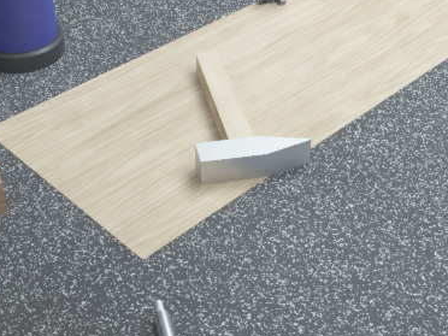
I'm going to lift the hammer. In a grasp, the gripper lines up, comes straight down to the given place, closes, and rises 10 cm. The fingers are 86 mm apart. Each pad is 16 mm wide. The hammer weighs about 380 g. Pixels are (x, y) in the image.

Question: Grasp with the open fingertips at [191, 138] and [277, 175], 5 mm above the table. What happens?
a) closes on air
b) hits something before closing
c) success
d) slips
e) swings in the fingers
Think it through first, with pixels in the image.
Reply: Way in: clear.
The fingers overlap it by 19 mm from their tips.
Width at the pads: 49 mm
Once gripped, the pads press on it about 30° from head-on.
Weight: about 380 g
Center of mass: [241, 152], 4 mm horizontally from the middle of where it's gripped
The pads can hold that.
Answer: c
